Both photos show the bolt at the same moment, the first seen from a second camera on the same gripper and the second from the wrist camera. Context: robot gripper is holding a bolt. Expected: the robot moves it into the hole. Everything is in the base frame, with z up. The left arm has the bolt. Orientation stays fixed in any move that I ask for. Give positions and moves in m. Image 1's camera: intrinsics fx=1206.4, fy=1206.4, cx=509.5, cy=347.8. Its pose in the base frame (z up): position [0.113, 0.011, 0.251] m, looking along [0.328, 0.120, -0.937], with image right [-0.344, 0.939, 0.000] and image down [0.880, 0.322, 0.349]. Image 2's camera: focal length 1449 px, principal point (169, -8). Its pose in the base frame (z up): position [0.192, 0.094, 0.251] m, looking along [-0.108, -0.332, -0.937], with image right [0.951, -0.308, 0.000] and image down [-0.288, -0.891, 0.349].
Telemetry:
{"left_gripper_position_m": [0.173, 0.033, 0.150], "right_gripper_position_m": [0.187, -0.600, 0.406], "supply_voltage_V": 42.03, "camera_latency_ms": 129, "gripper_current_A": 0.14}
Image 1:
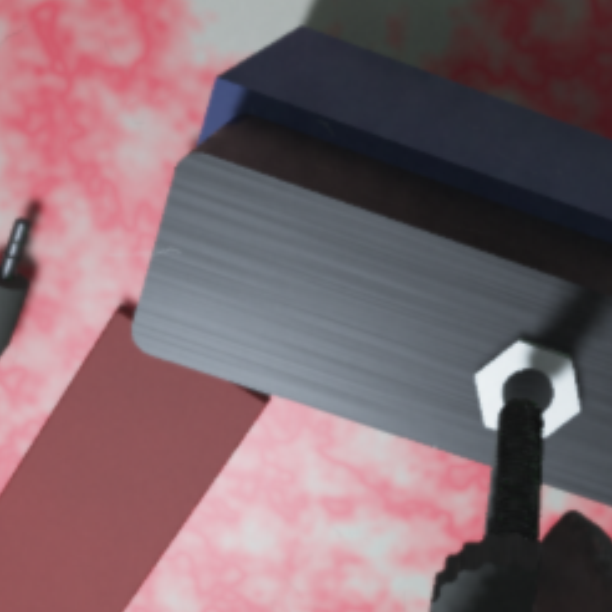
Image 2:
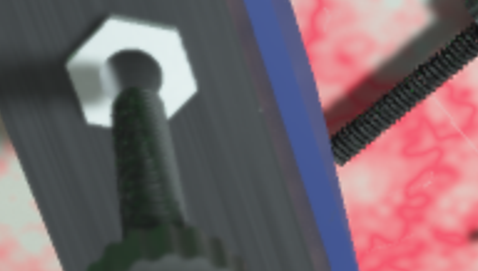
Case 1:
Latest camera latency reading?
129 ms

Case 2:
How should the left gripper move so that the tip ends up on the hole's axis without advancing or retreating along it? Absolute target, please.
[0.172, 0.034, 0.150]
